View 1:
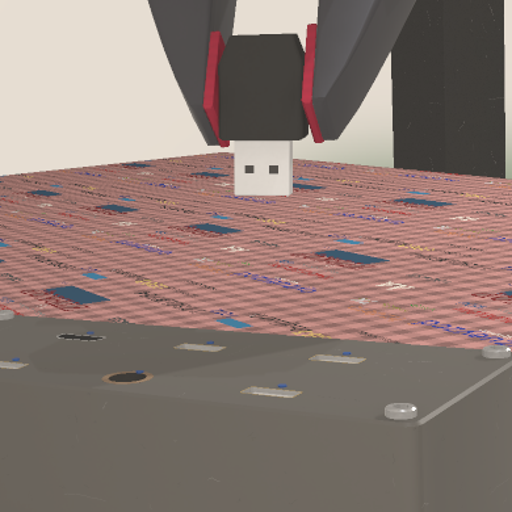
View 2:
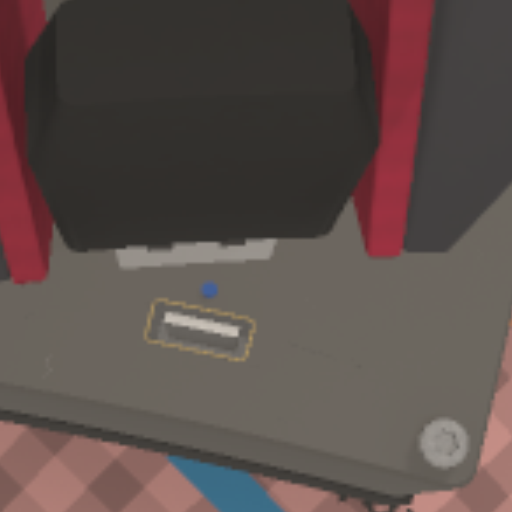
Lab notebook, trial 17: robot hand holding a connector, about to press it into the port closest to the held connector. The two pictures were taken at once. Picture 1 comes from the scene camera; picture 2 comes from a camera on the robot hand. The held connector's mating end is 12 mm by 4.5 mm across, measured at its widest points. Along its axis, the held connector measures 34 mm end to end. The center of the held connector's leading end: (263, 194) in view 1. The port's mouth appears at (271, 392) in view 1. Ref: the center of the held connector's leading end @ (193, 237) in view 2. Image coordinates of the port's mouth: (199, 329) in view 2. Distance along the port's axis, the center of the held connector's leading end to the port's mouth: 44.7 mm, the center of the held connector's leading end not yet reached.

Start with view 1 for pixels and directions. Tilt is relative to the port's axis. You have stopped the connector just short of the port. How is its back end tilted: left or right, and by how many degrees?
Right, 2°
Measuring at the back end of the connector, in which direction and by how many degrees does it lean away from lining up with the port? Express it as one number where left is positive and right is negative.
-2°
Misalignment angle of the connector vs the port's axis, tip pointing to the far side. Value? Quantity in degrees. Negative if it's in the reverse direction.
1
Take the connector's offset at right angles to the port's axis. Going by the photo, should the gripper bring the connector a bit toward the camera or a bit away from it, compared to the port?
A bit away from the camera, 1.5 mm.
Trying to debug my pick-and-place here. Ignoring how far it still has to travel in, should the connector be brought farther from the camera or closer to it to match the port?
Farther
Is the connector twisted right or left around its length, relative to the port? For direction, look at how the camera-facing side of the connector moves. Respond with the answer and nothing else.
Right
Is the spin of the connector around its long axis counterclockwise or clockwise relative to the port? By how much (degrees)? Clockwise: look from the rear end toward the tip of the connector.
Counterclockwise, 17°
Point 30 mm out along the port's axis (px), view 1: (265, 260)
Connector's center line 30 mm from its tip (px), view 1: (263, 53)
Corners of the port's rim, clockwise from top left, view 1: (240, 392), (251, 387), (302, 392), (291, 397)
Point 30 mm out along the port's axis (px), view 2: (191, 268)
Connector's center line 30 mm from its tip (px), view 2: (202, 75)
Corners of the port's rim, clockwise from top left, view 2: (155, 300), (253, 321), (244, 360), (146, 338)
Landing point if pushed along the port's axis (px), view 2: (204, 340)
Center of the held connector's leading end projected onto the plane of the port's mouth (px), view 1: (272, 393)
